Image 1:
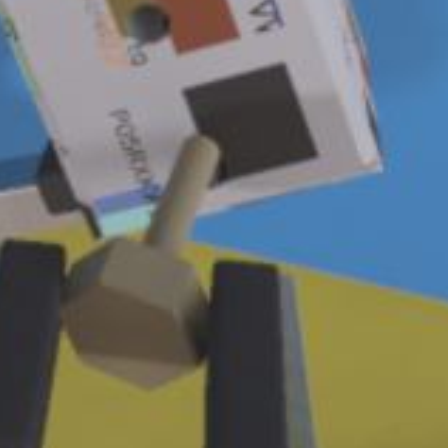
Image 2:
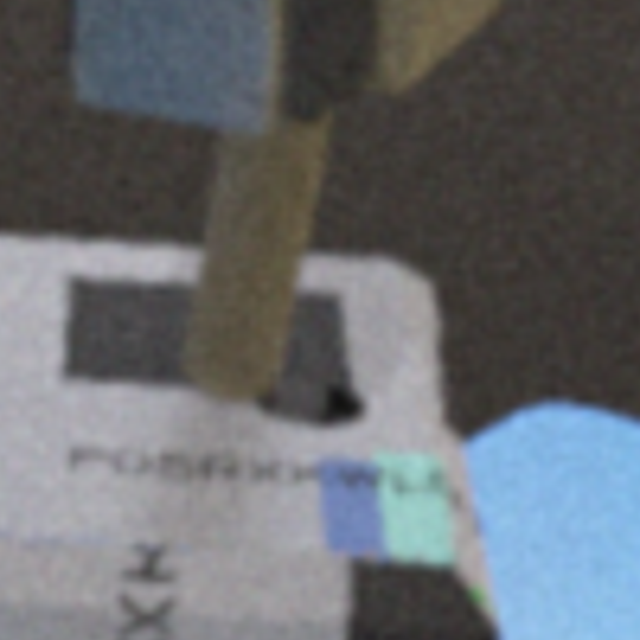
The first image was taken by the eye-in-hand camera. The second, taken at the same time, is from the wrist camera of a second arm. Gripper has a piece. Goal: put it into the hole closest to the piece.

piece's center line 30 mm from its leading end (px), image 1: (131, 324)
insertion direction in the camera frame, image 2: [-0.05, 0.97, 0.22]
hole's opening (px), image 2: (311, 403)
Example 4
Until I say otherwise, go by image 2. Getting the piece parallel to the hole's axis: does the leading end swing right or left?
right
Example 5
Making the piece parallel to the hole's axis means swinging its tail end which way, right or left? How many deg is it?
left, 6°
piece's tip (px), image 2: (228, 377)
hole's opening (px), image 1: (205, 171)
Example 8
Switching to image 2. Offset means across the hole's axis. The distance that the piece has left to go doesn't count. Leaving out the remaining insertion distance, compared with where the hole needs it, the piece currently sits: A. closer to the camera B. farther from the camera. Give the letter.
B
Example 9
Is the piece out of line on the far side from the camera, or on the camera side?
On the far side from the camera, 1 mm.
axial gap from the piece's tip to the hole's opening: 1 mm
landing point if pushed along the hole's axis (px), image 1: (202, 143)
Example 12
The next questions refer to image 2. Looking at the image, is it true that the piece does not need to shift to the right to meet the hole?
No
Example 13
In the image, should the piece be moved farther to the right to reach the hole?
Yes
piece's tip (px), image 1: (202, 146)
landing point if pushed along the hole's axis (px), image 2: (227, 390)
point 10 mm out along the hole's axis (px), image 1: (204, 217)
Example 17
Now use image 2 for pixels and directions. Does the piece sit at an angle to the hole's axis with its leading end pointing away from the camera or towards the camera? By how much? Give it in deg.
away, 17°
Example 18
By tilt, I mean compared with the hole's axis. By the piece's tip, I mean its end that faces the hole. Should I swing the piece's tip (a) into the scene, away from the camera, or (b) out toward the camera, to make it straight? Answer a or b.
b
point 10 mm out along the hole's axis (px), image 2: (325, 220)
